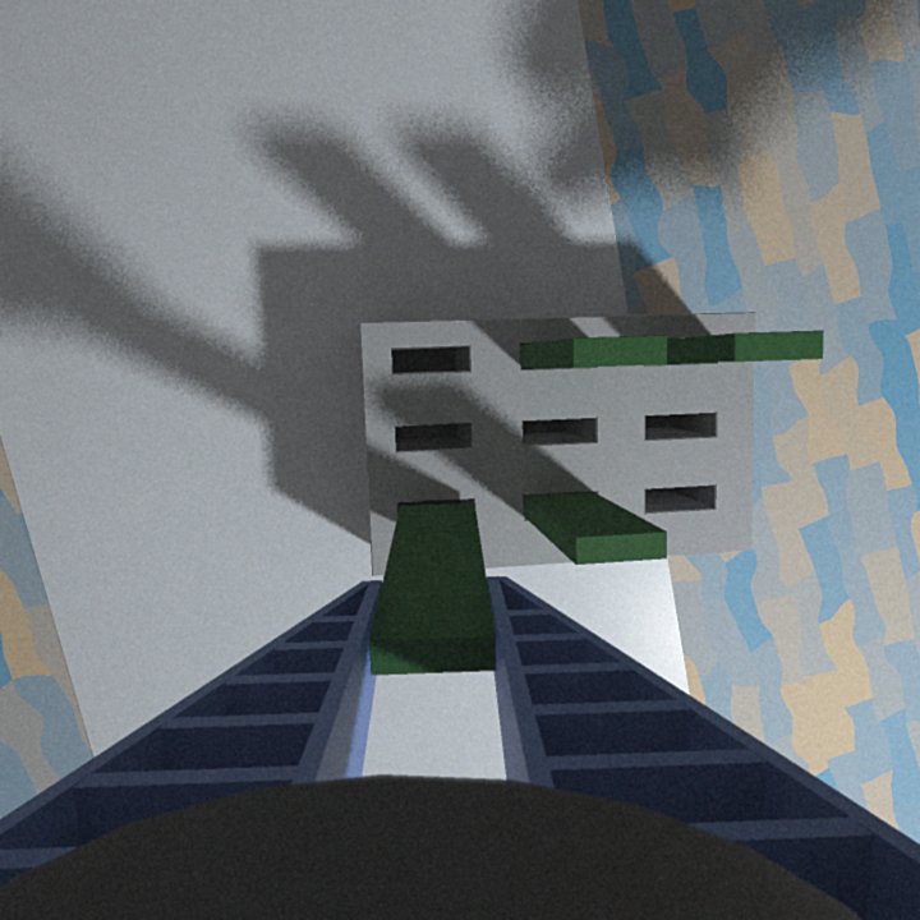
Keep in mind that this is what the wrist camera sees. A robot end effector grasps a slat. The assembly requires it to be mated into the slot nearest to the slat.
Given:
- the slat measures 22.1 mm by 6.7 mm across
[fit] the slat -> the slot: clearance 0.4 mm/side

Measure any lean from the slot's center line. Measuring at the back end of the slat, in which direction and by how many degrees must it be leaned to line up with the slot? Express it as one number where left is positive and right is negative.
-6°
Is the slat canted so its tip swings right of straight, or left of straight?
Right
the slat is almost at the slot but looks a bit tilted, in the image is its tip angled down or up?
its tip is angled up.
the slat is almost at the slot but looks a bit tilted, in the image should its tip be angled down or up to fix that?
its tip should be angled down.
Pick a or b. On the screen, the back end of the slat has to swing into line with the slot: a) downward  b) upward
b
